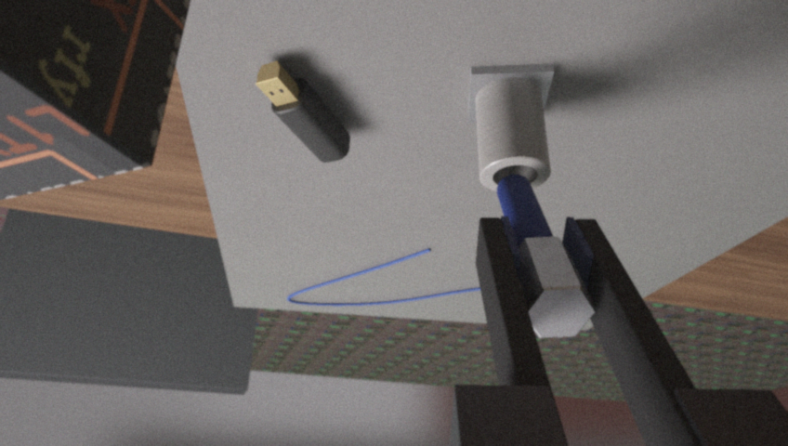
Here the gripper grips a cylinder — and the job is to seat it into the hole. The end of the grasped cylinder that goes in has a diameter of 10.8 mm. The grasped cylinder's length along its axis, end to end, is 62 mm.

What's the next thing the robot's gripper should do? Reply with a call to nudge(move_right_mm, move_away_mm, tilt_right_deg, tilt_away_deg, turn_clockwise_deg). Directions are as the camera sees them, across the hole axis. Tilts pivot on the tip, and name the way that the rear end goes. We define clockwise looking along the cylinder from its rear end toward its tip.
nudge(0.7, -2.5, -7, 34, 0)
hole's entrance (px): [515, 176]
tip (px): [513, 189]
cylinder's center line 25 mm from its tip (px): [528, 229]
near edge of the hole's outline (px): [514, 165]
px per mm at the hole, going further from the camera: 1.6
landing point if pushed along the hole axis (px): [513, 180]
